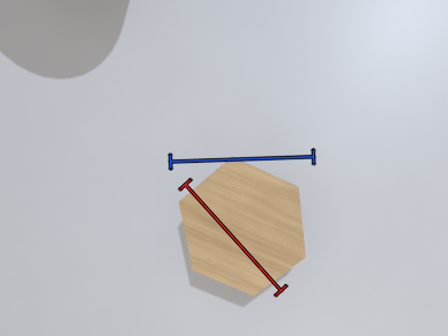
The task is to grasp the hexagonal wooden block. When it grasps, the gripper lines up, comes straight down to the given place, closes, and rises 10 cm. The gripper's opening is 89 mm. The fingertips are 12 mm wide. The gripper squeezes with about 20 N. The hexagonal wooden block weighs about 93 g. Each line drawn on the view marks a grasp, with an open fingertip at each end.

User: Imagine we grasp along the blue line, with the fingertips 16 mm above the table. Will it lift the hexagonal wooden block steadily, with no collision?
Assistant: No
